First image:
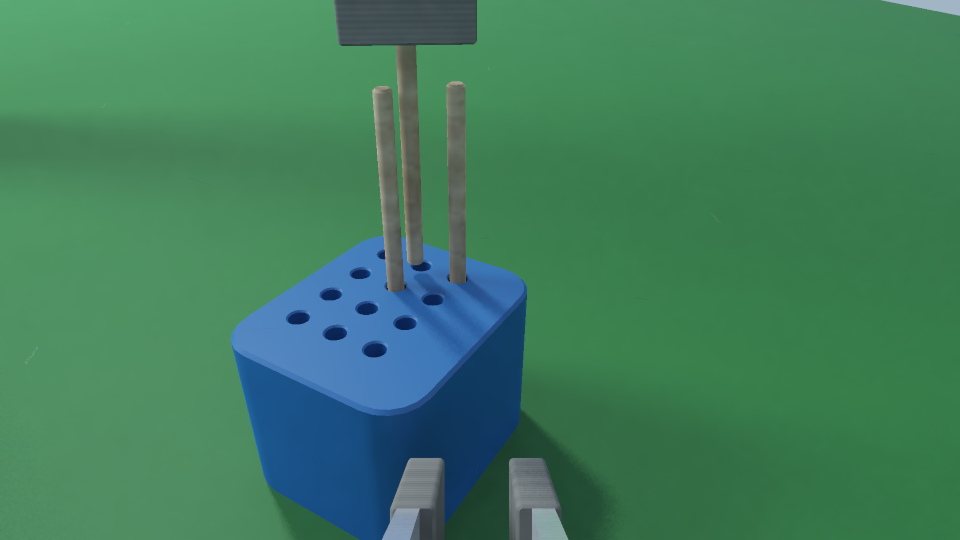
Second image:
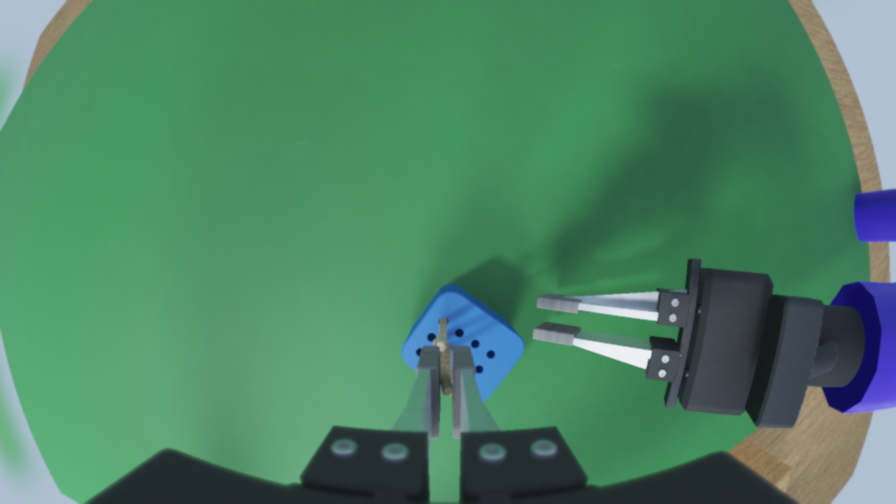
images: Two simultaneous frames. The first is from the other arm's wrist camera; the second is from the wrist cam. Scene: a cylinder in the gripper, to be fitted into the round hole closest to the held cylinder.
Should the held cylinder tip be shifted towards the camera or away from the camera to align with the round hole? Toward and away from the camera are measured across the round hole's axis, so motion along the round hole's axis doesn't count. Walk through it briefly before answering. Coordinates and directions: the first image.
The first image: tip at [415, 262], round hole at [421, 265]
The second image: tip at [437, 341], round hole at [431, 337]
Let g be the gap along the axis, d the offset away from the first image's camera, and s the offset to the right in the first image
s ≈ -1.5 mm
In the first image it looks 0.9 mm out along the axis: 0.85 g + 0.52 d = 0.9
In the second image it looks 3.3 mm across the axis (right is positive): -0.98 d - 0.2 s = 3.3
Solving: g = 2.9 mm, d = -3.1 mm
Answer: Away
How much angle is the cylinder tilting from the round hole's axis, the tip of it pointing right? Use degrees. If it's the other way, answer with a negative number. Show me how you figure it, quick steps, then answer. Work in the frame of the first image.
Tip at [415, 262]
50 mm back along its center line: [406, 67]
If it were straight, that would be at [405, 61]
The difference has a component of 1.2 px right
At about 4.79 px/mm, that's 1.2 / 4.79 = 0.3 mm
Its tail end leans asin(0.3 / 50) = 0° that way
Answer: 0
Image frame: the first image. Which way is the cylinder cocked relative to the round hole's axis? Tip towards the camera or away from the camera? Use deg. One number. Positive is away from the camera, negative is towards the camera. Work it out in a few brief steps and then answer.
If it were straight, the cylinder would be seen about 59° from end-on
It's seen about 54° from end-on
Its tail end leans 59 - 54 = 5° towards the camera, so its tip points away from the camera
Answer: 5
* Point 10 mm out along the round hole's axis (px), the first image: [420, 231]
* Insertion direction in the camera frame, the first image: [-0.01, 0.85, 0.53]
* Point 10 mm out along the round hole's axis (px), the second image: [430, 342]
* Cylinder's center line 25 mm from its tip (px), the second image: [439, 354]
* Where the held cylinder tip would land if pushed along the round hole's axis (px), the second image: [437, 339]
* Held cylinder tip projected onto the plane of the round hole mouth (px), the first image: [416, 271]
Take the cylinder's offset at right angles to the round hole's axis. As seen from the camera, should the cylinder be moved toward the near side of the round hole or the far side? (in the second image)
near
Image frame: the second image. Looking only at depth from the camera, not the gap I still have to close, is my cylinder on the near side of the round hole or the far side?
It's on the far side.
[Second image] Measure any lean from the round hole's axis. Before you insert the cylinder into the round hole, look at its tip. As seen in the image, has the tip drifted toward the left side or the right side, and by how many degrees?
The left side, 5 degrees
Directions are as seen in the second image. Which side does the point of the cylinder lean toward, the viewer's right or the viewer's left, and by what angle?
The viewer's left, 5°
